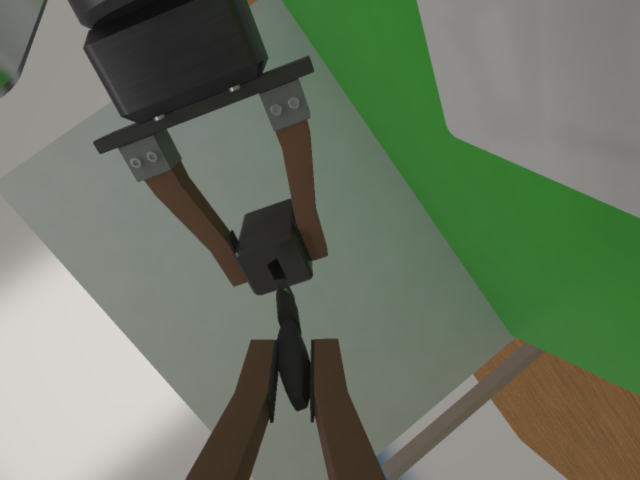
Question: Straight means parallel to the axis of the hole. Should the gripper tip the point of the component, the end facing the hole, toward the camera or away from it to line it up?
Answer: Toward the camera
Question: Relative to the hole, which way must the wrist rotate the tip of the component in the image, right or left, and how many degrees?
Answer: Right, 5 degrees
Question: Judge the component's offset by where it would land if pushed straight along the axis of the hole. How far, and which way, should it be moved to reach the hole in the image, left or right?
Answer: 4.7 mm left
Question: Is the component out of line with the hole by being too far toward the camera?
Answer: Yes
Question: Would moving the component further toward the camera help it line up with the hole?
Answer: No
